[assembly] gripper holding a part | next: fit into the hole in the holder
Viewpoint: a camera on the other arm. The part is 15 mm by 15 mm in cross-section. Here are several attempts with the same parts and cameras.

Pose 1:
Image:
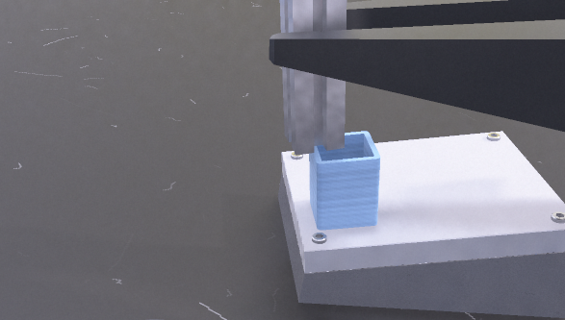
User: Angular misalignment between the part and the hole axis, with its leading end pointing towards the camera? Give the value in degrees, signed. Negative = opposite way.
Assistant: 0.1

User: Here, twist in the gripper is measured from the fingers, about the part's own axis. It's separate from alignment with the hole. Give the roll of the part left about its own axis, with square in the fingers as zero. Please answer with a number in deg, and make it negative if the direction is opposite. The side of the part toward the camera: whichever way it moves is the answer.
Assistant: -25.6

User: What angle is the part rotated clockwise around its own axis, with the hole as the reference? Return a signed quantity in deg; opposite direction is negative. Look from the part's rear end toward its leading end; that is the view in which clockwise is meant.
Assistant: -7.6

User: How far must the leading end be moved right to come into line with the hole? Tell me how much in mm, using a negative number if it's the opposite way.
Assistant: 9.2

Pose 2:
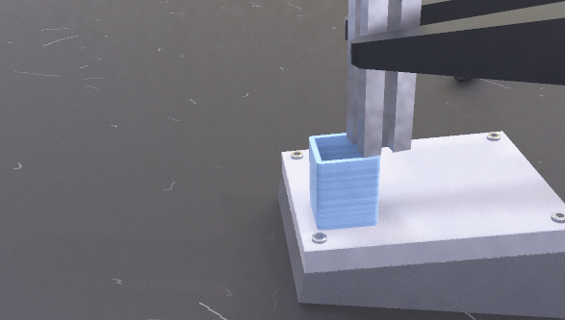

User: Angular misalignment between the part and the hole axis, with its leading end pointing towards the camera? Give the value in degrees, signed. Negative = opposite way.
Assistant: -0.5

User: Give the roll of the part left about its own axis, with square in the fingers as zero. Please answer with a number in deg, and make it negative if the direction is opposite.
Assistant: -15.3

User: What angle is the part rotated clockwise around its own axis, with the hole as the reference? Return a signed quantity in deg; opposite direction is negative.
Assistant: -9.8

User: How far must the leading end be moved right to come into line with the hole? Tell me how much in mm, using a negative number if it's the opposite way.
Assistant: -10.5

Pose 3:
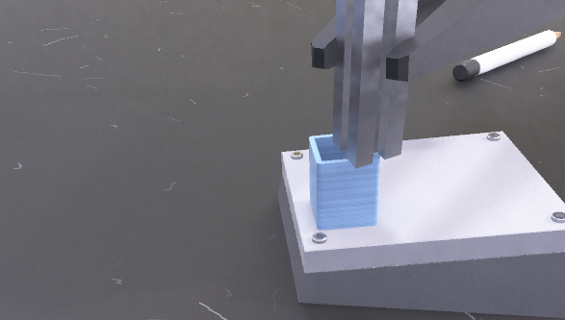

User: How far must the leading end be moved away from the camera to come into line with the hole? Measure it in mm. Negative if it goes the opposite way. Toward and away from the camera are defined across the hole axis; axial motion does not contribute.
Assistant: 5.2

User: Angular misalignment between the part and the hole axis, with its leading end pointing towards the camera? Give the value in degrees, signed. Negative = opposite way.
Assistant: -9.6

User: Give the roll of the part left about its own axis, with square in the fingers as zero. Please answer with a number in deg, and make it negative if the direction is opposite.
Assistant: 32.4

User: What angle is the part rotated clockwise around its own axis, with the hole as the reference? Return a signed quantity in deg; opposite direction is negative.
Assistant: -17.6

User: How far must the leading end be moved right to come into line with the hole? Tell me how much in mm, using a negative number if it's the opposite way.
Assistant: -6.8
